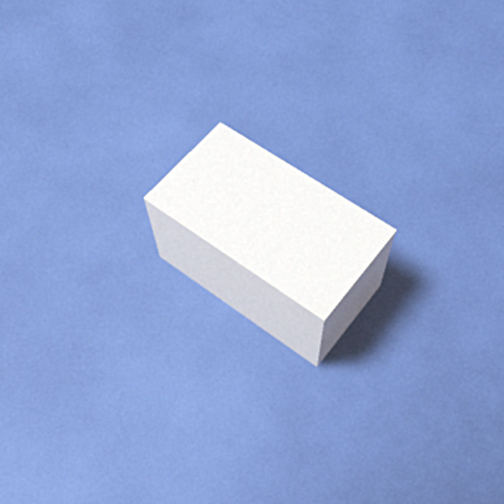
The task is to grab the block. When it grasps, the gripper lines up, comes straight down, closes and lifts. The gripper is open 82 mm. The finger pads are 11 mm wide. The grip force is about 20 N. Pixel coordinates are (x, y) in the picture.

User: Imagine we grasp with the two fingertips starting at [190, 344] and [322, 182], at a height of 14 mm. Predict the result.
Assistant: It's held firmly, and lifts cleanly.
